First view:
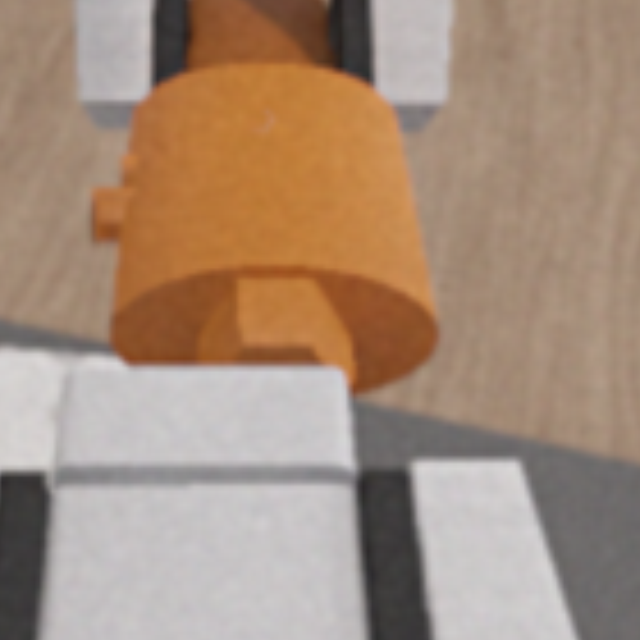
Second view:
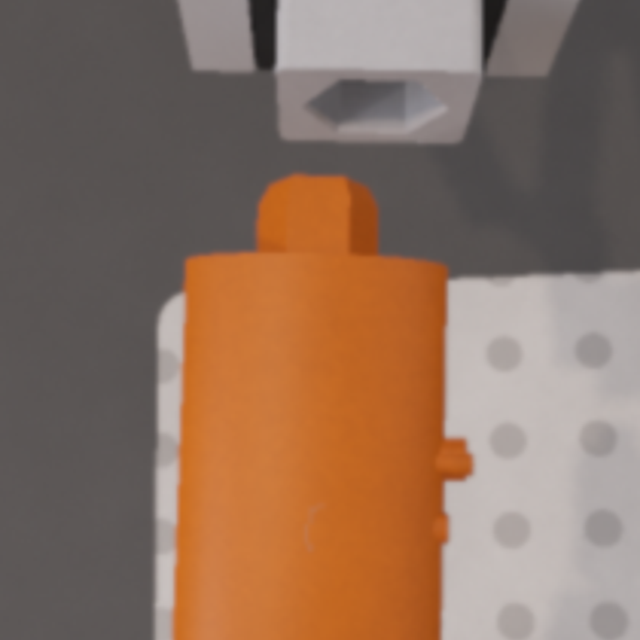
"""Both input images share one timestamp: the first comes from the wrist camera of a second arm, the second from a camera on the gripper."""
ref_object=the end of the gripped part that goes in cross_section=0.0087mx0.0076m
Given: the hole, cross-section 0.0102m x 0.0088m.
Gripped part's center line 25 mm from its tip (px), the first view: x=266, y=180
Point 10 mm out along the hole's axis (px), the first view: x=203, y=339
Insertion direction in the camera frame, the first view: [0.01, 0.45, -0.89]
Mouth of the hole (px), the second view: x=374, y=108
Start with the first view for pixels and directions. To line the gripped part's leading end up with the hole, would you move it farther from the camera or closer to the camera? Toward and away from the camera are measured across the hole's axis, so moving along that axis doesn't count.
Closer
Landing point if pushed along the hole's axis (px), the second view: x=320, y=109
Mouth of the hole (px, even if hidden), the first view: x=203, y=465
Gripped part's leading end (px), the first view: x=277, y=394
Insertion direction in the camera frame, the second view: [0.02, -0.98, 0.22]
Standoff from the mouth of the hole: 6.0 mm
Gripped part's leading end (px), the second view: x=319, y=186
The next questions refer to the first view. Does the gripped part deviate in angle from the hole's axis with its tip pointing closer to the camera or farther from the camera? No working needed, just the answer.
Closer
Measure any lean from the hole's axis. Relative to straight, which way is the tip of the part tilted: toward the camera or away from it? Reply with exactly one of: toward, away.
toward
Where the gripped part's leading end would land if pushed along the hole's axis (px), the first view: x=281, y=472
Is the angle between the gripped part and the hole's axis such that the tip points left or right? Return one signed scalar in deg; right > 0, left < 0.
0
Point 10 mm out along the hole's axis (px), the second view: x=373, y=237
